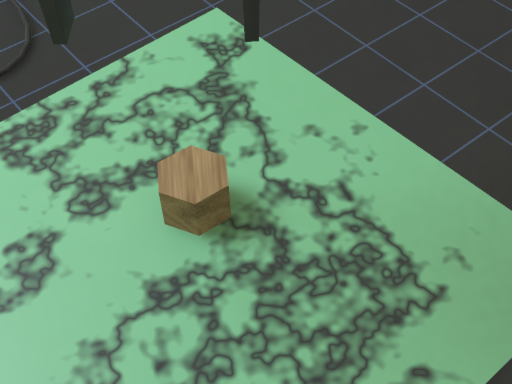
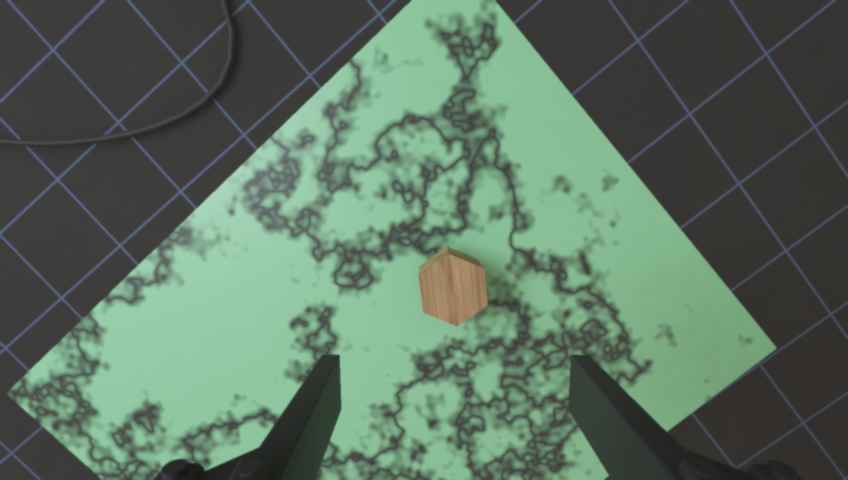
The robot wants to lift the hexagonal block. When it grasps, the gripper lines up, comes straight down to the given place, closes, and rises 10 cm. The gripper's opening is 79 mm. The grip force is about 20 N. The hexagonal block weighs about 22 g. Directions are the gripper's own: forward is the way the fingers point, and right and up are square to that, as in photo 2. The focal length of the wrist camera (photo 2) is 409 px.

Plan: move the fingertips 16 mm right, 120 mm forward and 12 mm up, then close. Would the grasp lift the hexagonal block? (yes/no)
yes

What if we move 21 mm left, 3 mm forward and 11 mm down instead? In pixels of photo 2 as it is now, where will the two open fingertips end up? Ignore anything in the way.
[284, 406] and [505, 407]

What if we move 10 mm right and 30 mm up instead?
[368, 297] and [604, 297]

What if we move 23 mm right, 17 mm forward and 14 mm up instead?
[408, 326] and [615, 326]
